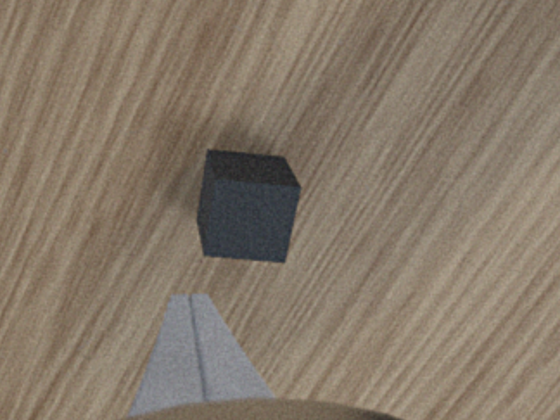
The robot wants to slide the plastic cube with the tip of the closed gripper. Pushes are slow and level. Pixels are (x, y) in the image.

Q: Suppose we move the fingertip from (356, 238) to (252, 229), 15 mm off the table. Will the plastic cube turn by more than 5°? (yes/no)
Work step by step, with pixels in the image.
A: In the image, it goes mostly left.
The center of mass is at (245, 204). Projected to the push's height, it's at (247, 210).
The push's line passes below the center of mass.
Pushing left, below the center of mass, turns it clockwise.
Answer: yes
